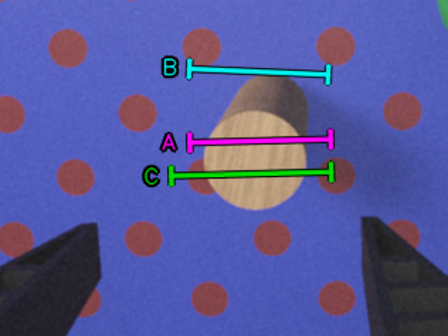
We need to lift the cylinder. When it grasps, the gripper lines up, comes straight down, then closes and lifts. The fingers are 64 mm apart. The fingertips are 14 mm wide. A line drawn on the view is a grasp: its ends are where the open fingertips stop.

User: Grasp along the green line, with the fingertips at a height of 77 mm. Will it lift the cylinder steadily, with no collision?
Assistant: No.
